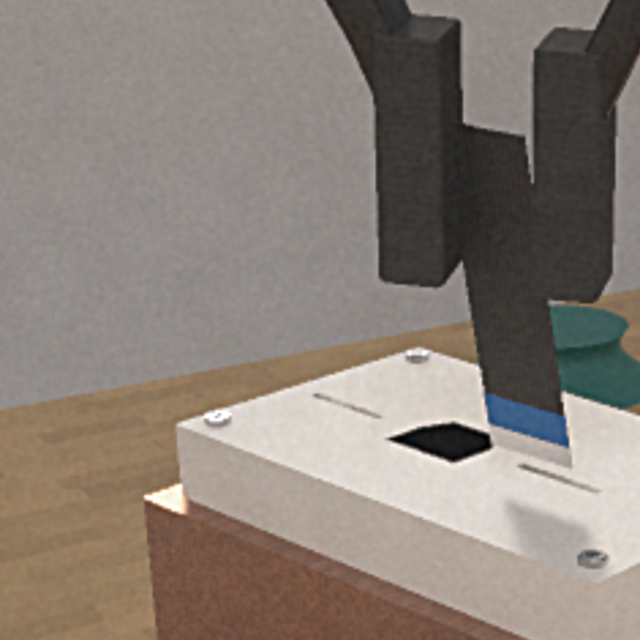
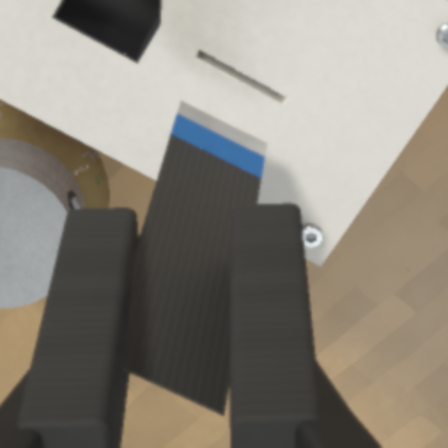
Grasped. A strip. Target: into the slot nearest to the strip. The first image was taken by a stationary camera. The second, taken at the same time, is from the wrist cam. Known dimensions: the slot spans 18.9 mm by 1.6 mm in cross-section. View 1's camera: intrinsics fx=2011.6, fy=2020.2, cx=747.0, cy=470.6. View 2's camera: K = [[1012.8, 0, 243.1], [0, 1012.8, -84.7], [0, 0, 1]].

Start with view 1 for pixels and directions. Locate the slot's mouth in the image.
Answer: (558, 478)

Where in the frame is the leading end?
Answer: (531, 455)

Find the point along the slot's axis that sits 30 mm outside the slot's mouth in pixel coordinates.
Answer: (556, 312)

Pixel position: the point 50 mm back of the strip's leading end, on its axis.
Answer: (489, 179)

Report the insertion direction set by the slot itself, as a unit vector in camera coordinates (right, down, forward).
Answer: [-0.02, 0.93, 0.37]

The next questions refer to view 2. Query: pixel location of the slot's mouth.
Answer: (241, 78)

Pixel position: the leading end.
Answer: (223, 123)

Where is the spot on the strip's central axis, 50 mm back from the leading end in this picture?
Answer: (175, 336)

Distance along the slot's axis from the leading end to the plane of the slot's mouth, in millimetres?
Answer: 6 mm

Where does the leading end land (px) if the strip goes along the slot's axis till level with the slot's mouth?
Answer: (225, 107)

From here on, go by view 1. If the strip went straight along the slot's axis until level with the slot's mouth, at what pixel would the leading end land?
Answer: (532, 490)

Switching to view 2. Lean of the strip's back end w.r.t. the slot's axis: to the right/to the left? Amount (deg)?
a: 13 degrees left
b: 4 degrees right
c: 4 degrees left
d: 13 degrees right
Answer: c

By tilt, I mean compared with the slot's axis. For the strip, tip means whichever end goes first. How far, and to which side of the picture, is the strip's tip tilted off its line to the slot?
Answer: 4° to the right

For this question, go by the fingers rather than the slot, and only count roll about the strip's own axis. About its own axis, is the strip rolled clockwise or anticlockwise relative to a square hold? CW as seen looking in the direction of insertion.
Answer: clockwise

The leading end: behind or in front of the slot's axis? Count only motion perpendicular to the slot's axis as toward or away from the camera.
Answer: behind

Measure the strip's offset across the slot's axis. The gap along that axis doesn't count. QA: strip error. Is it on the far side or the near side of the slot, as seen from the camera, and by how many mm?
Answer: Far side, 6 mm

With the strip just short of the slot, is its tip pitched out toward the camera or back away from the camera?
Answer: Out toward the camera

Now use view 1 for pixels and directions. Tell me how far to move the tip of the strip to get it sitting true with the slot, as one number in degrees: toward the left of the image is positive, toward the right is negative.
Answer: 7°
